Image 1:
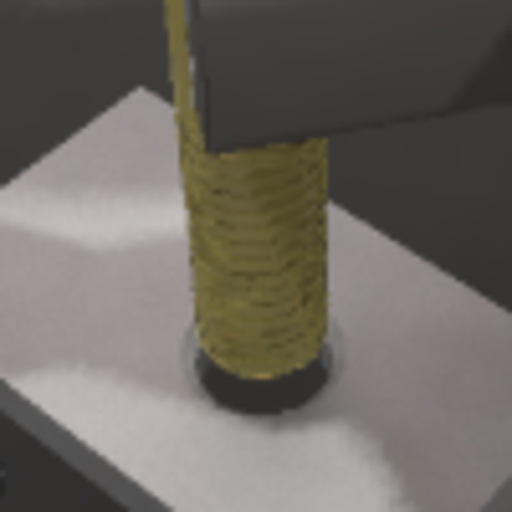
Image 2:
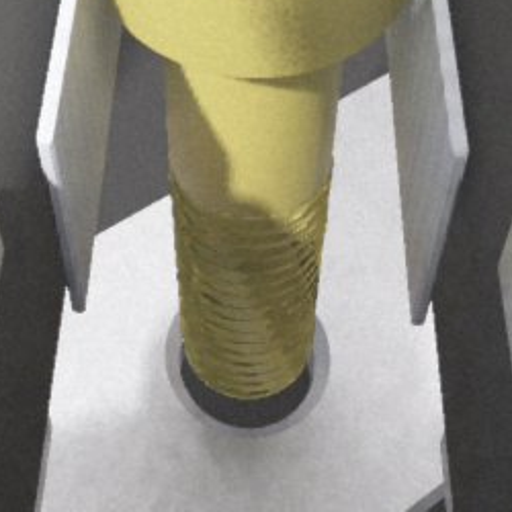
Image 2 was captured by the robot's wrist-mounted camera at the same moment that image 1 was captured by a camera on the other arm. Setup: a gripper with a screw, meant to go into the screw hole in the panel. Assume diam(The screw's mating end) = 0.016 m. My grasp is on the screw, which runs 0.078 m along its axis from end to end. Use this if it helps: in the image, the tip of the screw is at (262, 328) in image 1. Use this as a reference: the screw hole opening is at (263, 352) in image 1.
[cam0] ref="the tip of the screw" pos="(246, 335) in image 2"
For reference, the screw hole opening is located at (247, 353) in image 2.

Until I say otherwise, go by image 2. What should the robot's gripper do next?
It's lined up and straight, so slide it straight in.

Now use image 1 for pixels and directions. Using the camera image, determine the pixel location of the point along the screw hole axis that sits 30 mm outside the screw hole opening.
(252, 175)

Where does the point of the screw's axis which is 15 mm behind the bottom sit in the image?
(258, 245)

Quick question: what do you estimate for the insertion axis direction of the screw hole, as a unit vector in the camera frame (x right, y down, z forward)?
[0.08, 0.68, 0.73]

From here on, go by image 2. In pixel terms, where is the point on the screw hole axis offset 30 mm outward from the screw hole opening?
(260, 224)

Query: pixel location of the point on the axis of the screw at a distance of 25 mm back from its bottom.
(249, 225)

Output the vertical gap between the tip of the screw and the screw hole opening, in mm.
4.7

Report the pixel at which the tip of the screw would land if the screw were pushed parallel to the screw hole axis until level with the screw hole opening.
(245, 353)

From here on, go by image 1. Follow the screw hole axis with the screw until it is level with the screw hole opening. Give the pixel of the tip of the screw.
(264, 354)

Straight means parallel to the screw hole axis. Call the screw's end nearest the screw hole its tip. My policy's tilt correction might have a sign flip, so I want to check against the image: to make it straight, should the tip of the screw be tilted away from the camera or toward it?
The tip should be tilted toward the camera.

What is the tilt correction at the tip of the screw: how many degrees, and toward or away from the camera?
2° toward the camera
